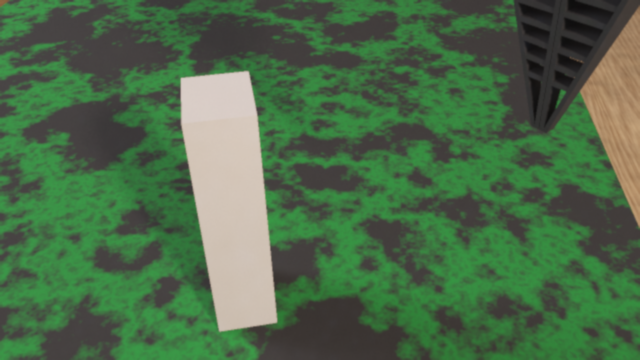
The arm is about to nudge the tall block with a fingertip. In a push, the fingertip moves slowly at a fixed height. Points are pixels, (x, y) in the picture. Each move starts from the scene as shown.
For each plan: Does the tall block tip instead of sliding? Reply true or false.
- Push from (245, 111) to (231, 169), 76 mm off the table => true
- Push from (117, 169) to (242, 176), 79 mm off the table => true
